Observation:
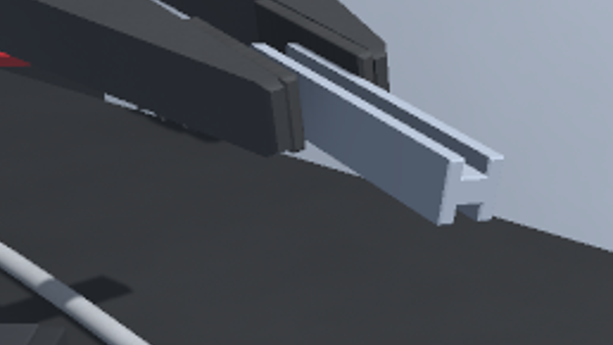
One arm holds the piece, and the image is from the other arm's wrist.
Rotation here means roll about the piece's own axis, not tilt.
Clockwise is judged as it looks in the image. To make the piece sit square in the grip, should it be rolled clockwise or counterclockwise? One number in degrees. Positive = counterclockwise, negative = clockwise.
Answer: 15
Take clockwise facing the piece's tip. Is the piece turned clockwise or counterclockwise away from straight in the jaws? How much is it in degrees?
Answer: clockwise, 15°
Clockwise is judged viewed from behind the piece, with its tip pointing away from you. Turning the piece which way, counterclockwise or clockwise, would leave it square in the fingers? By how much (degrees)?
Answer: clockwise, 15°
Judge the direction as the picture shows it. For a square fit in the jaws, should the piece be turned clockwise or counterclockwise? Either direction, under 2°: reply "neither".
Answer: counterclockwise
